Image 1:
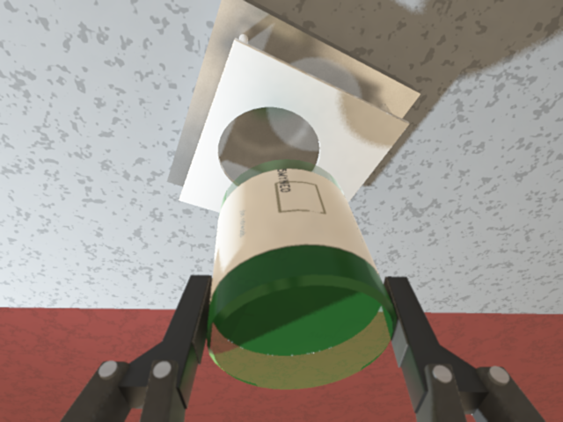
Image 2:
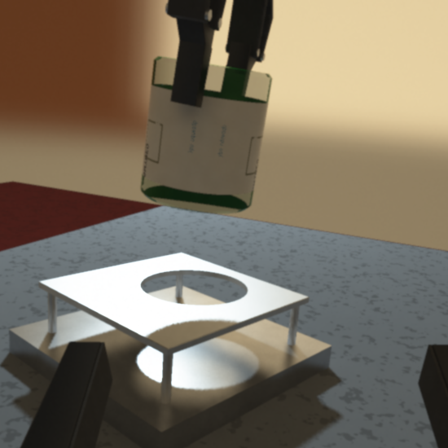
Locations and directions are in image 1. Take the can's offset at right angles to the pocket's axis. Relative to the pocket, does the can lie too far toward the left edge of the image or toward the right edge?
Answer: It lies too far toward the right edge.
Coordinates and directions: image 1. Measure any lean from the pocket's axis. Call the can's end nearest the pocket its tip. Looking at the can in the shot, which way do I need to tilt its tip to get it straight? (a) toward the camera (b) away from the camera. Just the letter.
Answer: a
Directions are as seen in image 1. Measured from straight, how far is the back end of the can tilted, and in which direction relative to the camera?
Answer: 5°, toward the camera
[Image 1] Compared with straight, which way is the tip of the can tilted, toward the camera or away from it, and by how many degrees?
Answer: Away from the camera, 5°
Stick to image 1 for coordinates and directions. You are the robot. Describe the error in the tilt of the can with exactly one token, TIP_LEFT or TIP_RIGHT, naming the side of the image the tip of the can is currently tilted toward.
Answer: TIP_LEFT
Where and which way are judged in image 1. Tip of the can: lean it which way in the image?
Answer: Right
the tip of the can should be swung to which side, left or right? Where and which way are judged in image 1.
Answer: right
